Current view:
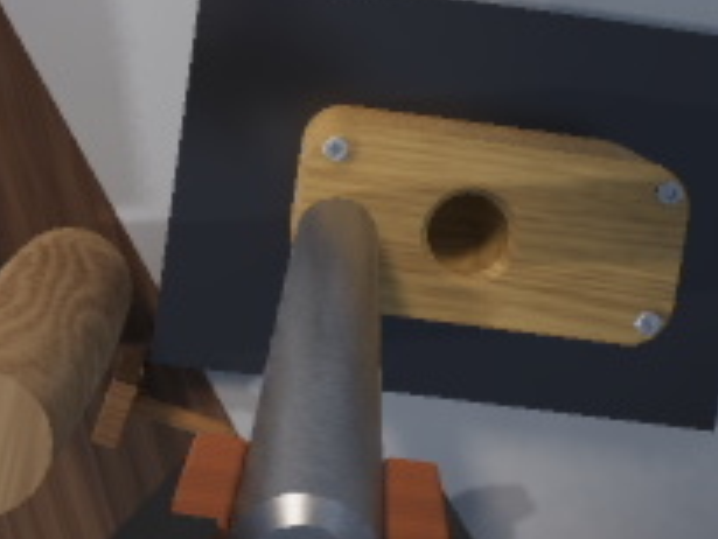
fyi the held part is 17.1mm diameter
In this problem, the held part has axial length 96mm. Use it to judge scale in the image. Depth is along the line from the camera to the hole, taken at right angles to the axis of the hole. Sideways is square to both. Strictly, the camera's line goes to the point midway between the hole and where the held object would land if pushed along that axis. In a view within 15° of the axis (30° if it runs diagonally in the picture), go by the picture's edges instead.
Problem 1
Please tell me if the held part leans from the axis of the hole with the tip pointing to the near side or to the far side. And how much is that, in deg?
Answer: near side, 1 degree

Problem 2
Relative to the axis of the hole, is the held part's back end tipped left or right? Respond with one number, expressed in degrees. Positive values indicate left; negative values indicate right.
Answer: 8

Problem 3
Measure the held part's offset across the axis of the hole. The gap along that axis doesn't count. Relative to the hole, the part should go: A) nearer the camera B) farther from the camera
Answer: B

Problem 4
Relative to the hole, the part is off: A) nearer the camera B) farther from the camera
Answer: A
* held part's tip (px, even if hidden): (337, 232)
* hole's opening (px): (470, 236)
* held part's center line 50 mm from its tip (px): (325, 353)
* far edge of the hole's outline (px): (487, 272)
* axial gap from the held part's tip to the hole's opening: 1.0 mm
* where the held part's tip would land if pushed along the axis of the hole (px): (336, 231)
